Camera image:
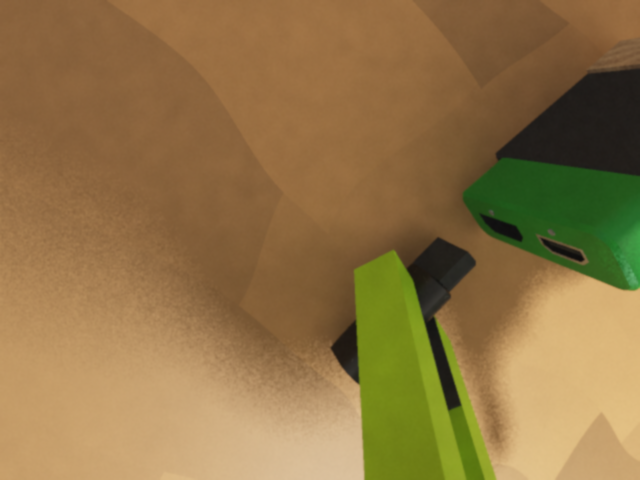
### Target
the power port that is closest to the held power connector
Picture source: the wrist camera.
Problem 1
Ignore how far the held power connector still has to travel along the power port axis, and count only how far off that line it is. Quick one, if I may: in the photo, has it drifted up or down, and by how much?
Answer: Up, 3.5 mm

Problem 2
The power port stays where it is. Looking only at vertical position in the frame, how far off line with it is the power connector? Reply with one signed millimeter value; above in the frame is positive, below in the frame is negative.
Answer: +3.5 mm

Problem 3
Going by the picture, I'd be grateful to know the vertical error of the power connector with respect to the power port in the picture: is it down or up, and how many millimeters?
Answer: Up, 3.5 mm

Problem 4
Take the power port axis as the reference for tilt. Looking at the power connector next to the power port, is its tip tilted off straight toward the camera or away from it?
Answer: Its tip is tilted off toward the camera.

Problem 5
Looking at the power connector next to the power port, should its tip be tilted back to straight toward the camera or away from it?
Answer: Its tip should be tilted back away from the camera.

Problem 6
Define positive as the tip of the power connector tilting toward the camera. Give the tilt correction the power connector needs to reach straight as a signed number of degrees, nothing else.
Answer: -3

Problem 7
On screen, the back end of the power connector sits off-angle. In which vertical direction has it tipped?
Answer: Down

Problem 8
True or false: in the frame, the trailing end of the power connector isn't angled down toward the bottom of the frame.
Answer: False

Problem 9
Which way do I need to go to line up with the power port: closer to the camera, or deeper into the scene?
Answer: Closer to the camera.

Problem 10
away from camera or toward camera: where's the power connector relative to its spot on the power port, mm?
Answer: away from camera, 5.3 mm
